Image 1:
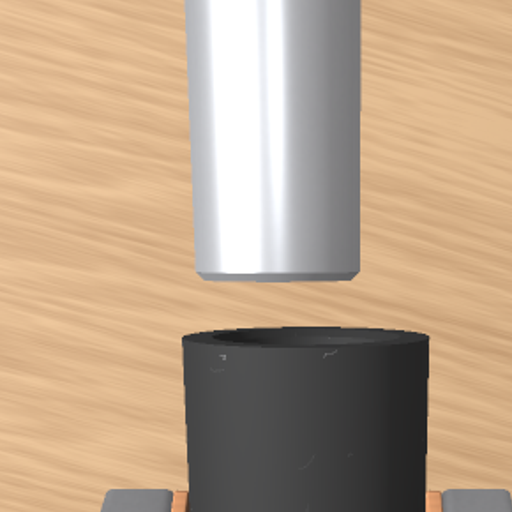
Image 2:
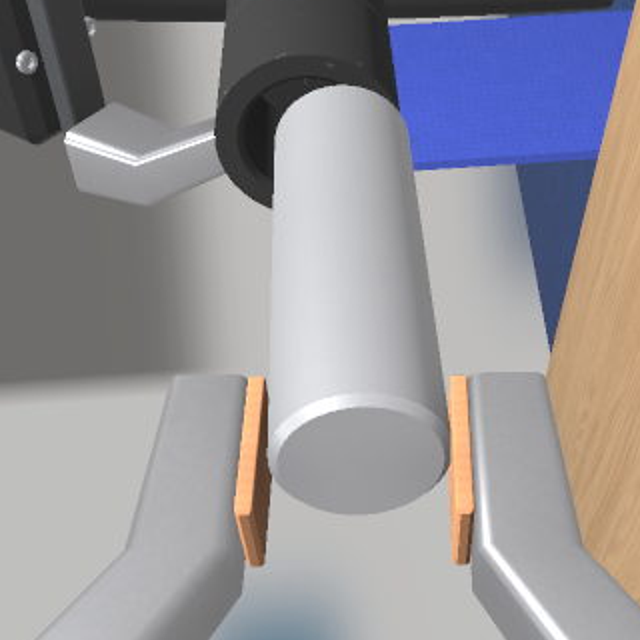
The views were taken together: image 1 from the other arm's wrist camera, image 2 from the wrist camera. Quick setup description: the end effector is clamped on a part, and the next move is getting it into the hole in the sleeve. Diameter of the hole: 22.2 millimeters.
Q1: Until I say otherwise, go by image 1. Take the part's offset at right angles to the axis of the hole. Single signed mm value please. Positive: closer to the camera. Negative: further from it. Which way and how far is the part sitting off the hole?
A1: -5.7

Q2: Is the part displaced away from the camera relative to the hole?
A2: Yes

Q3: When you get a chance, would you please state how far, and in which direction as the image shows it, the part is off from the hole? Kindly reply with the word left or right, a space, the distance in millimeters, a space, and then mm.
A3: left 3.6 mm
